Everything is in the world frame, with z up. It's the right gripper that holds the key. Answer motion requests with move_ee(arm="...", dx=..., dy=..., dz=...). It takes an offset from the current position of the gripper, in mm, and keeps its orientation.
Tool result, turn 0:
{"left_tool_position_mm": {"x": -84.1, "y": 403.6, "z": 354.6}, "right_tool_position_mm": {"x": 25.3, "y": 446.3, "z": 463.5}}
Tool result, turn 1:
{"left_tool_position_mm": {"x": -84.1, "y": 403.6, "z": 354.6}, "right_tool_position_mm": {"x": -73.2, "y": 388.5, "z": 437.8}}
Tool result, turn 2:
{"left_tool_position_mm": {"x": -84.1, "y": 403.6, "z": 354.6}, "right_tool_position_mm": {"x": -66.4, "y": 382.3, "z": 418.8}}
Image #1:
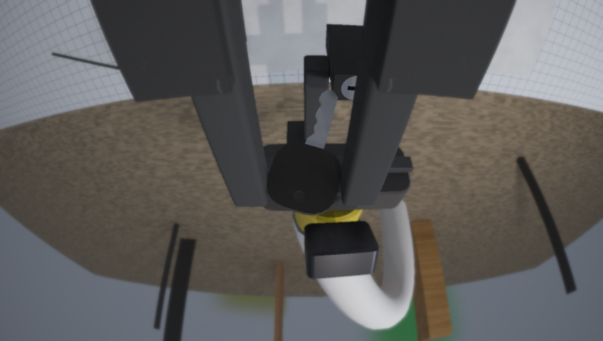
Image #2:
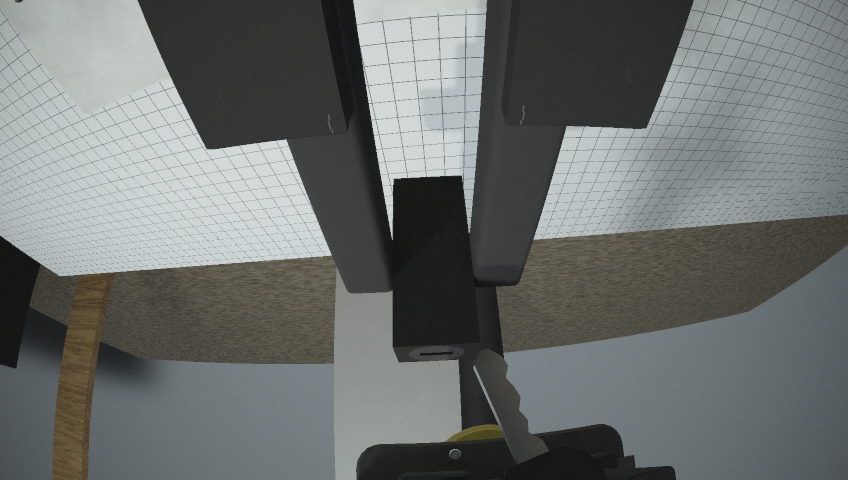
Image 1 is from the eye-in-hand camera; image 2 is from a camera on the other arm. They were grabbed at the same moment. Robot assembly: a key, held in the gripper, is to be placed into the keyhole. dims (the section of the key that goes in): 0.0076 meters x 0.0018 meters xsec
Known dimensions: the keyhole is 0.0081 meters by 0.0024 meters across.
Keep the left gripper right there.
move_ee(arm="left", dx=0.0, dy=0.0, dz=0.0)
